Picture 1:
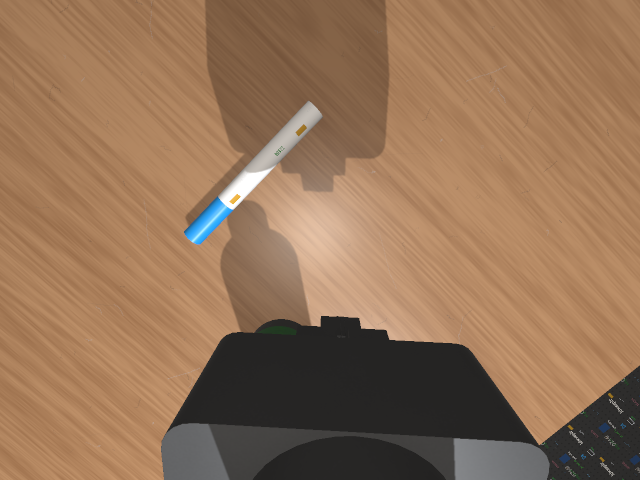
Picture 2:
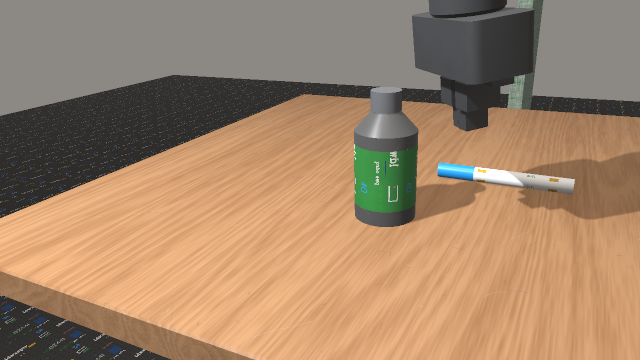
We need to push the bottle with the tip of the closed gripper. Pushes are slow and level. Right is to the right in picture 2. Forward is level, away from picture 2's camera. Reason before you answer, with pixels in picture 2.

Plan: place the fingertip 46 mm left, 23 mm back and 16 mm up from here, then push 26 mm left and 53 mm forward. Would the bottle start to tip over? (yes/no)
Center of mass: [385, 165]
Path: [422, 117] to [382, 103]
The push is 108 mm up, and the edge of the base is 29 mm past the center of mass.
Tipping takes table friction over about 0.3, and most tables have more.
Answer: yes
